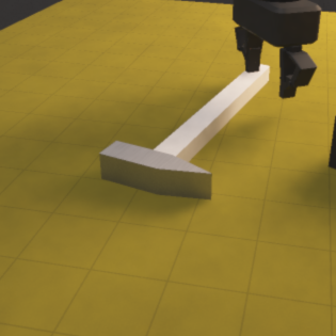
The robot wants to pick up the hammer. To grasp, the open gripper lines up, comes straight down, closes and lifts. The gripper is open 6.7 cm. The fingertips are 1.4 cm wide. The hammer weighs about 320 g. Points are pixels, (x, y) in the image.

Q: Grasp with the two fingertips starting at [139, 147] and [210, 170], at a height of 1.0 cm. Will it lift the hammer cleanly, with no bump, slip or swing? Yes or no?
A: Yes
